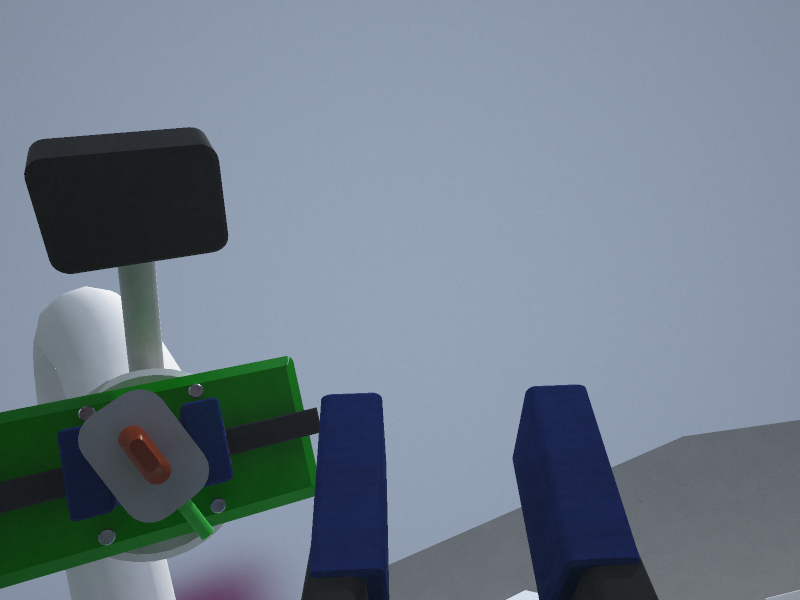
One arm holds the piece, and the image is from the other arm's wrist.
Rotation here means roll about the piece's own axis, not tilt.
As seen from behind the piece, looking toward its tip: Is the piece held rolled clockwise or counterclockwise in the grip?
Clockwise

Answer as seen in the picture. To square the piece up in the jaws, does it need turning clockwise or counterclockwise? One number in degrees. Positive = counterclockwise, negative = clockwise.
-25

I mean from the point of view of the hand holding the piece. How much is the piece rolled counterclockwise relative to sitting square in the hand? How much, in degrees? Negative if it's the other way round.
-25

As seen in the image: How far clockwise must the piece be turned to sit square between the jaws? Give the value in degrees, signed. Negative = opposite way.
25
